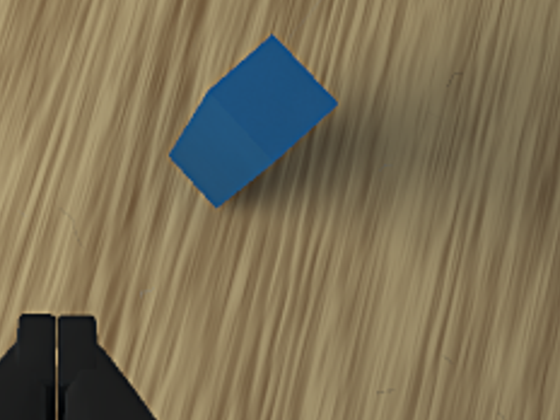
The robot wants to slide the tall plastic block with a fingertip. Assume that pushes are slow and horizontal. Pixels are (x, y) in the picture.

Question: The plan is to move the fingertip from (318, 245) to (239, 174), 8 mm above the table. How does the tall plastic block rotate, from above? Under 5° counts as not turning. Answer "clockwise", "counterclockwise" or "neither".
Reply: neither
